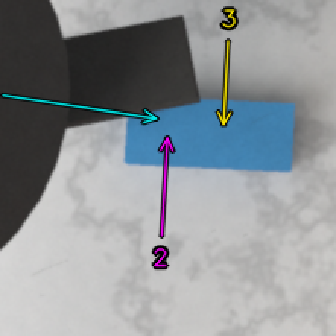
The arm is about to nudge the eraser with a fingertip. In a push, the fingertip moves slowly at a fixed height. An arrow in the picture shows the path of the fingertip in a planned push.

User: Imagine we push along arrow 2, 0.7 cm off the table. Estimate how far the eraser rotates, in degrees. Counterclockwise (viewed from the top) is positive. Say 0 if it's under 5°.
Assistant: -25

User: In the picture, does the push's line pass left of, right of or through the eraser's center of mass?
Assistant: Left of it

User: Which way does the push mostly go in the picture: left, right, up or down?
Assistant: up

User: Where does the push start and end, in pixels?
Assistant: From [161, 236] to [167, 138]
